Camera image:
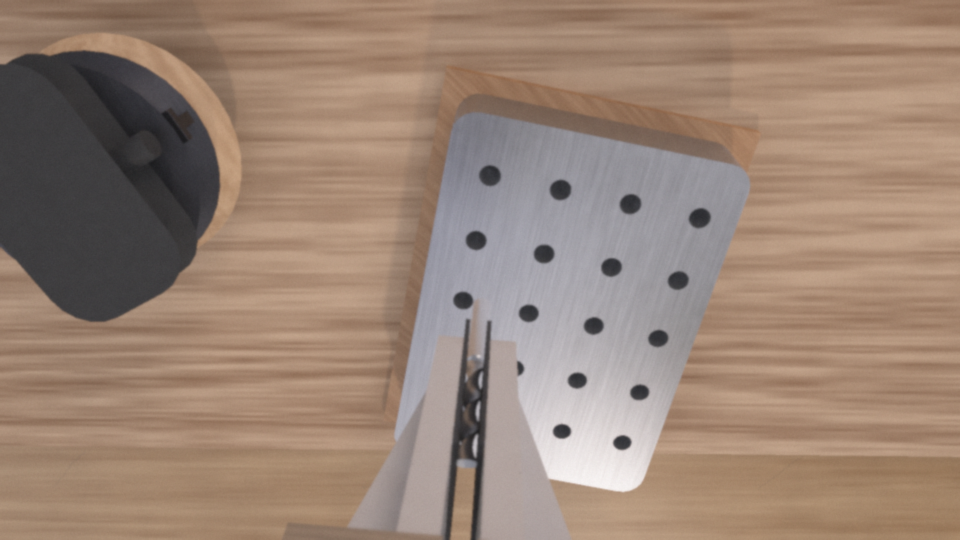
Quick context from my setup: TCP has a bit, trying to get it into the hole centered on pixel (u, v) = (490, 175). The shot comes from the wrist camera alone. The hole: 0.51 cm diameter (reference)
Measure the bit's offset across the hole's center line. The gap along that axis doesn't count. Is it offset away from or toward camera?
Away
